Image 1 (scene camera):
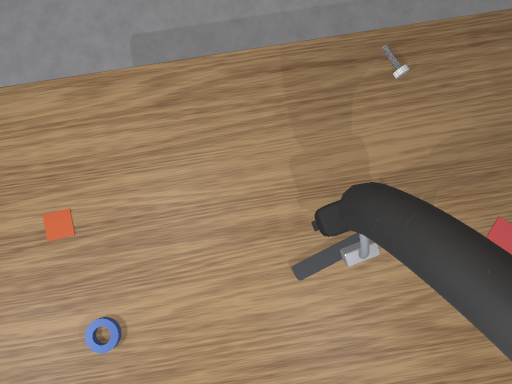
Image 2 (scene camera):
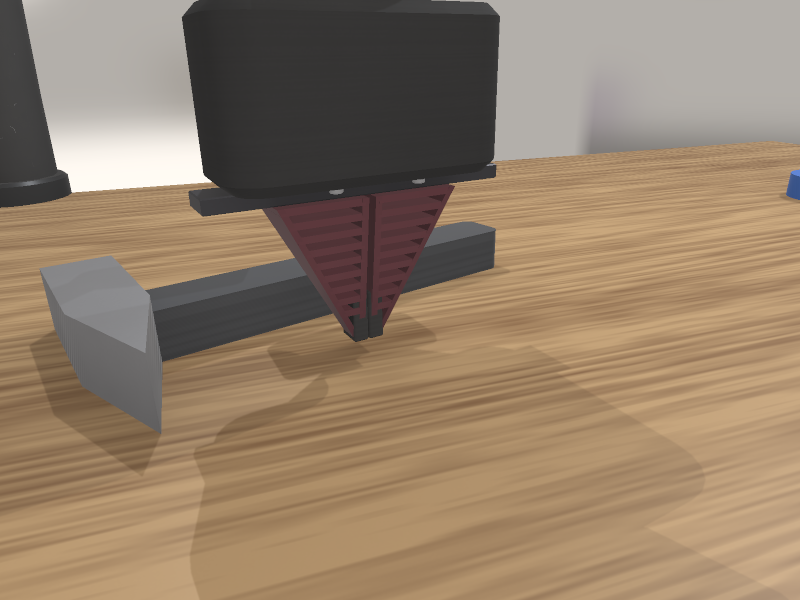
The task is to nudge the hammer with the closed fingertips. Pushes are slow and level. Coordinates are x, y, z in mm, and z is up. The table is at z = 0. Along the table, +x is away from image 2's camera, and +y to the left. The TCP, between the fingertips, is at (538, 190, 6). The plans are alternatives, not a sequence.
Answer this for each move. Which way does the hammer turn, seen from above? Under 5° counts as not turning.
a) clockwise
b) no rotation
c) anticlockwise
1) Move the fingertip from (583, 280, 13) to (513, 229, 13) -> a
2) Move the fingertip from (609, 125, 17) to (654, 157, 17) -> c
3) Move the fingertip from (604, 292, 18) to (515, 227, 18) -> a
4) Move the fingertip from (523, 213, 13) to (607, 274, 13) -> c
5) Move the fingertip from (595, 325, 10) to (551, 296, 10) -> b
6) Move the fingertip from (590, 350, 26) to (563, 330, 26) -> b
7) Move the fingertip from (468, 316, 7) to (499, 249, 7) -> c
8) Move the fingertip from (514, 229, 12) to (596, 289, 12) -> c
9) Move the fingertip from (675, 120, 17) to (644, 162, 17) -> b
